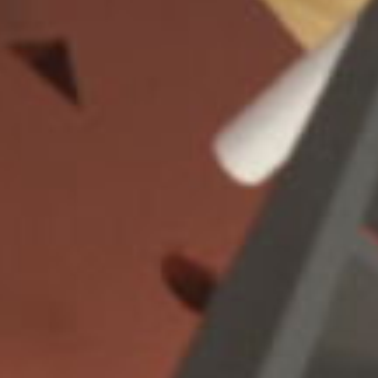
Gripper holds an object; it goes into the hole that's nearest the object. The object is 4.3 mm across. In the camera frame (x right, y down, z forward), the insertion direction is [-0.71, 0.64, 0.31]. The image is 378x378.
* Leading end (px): (234, 160)
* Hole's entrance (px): (193, 281)
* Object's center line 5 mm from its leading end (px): (281, 118)
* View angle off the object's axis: 61°
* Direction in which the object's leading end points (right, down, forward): [-0.71, 0.64, 0.31]
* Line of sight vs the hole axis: 58°
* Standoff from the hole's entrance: 10.2 mm
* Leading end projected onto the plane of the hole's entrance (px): (139, 244)
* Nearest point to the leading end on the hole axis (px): (287, 198)

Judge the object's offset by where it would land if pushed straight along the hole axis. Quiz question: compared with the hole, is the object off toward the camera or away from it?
Toward it

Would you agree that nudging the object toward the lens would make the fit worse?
Yes

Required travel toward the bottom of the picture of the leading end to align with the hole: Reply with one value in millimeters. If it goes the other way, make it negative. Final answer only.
4.5

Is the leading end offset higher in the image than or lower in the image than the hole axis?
Higher

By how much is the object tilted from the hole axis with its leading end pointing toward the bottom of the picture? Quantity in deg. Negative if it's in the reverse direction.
0
